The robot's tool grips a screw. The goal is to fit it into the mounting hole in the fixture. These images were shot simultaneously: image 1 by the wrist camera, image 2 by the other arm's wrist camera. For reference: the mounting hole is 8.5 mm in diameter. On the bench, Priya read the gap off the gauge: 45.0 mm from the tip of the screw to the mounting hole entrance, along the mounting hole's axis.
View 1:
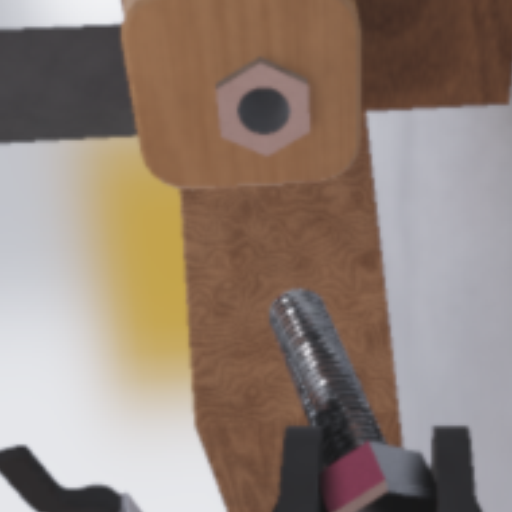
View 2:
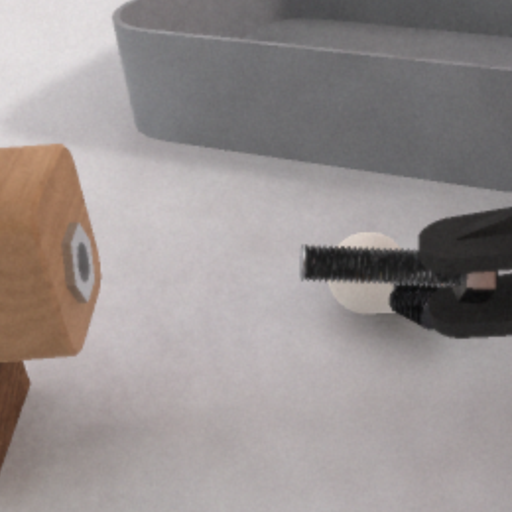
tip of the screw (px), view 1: (296, 311)
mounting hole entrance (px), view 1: (264, 111)
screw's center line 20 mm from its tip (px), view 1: (335, 406)
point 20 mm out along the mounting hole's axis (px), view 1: (270, 182)
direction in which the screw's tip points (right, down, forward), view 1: [-0.30, -0.66, 0.69]
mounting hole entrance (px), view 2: (83, 262)
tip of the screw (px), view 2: (301, 262)
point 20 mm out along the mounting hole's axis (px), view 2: (180, 254)
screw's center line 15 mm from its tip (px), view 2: (372, 265)
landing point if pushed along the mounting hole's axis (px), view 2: (82, 280)
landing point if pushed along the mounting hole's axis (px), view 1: (276, 132)
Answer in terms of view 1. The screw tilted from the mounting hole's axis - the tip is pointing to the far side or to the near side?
far side
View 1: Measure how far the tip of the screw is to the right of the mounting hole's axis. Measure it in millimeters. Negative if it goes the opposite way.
1.7
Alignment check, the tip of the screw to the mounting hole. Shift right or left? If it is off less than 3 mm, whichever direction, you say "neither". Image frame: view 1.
neither
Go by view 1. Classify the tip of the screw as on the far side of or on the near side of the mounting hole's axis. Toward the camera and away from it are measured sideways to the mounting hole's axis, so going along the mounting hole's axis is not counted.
far side
